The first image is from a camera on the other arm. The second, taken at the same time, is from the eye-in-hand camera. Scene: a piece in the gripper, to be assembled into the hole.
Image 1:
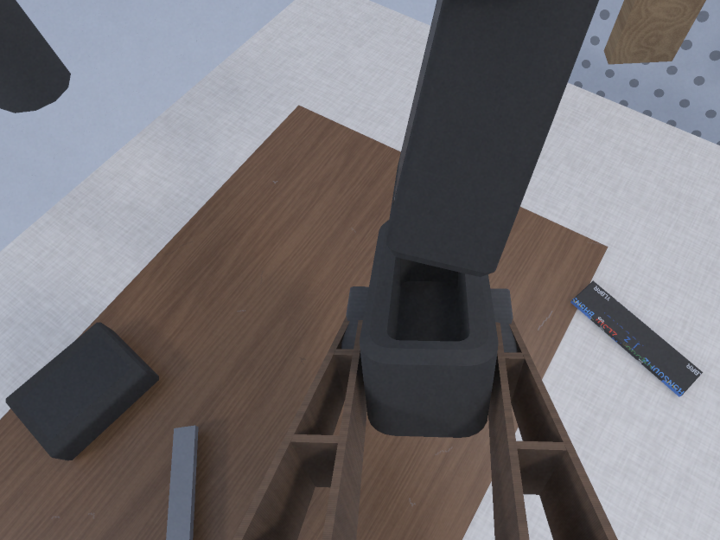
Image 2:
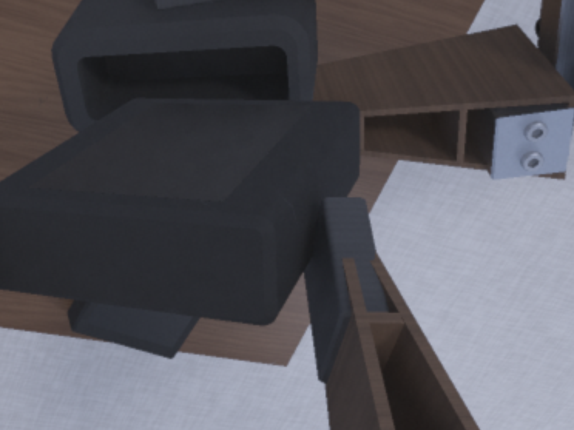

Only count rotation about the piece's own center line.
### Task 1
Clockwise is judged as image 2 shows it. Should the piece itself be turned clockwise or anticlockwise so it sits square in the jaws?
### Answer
Clockwise
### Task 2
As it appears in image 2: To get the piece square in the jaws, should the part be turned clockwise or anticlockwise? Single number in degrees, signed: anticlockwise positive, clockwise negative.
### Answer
-6
